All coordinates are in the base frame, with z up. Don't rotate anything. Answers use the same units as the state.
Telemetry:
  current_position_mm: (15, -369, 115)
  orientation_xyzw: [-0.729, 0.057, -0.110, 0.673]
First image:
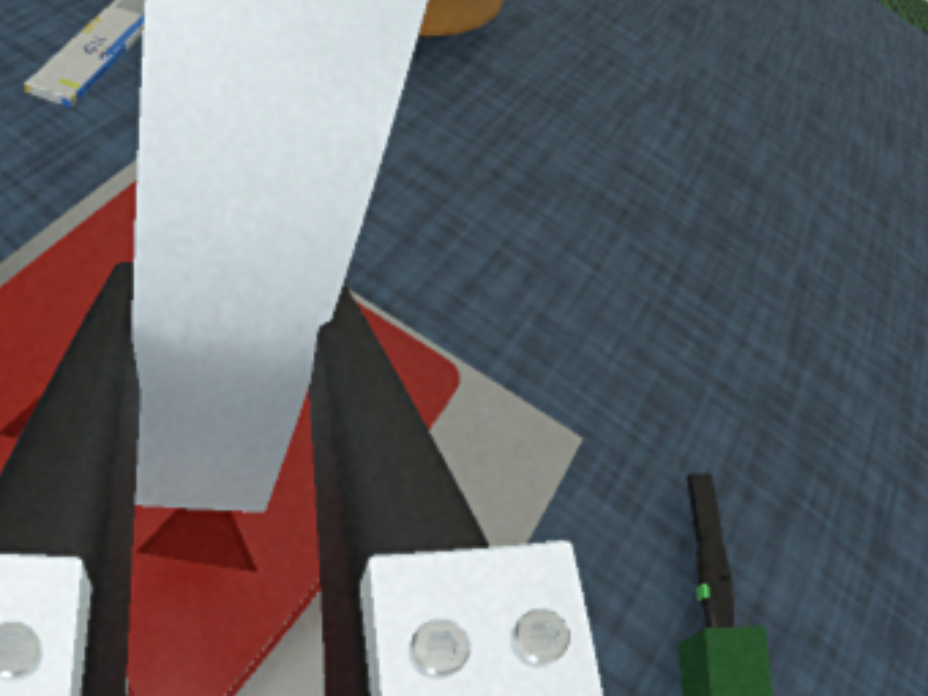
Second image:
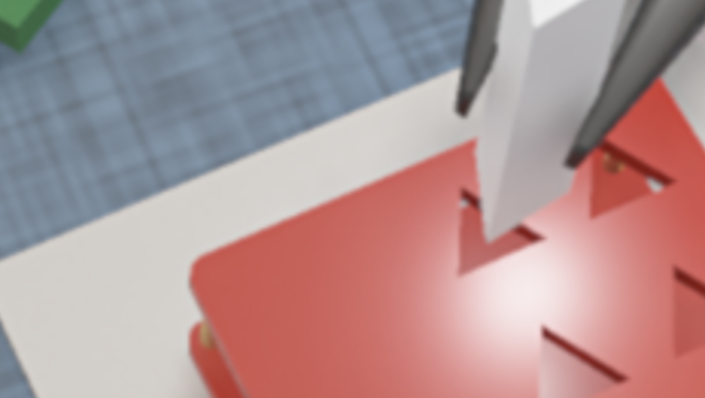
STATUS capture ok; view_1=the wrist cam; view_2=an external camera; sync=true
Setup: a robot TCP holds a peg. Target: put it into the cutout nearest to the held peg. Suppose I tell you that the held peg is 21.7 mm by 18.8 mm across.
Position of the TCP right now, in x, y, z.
(15, -369, 115)
